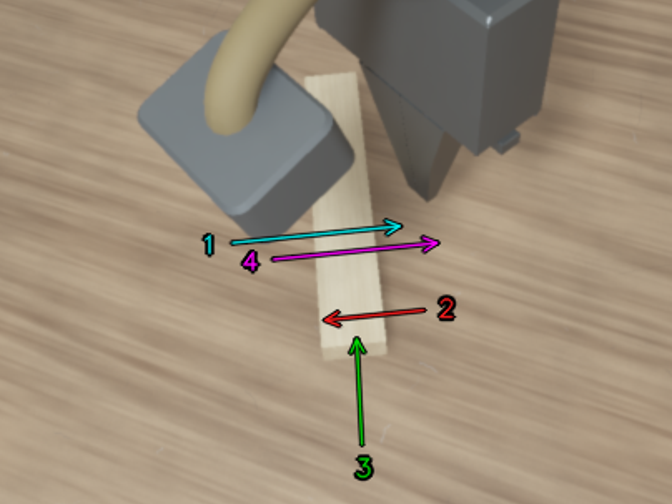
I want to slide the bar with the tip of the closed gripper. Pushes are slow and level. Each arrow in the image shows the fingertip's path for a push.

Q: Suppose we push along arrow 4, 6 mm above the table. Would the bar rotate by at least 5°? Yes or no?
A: Yes
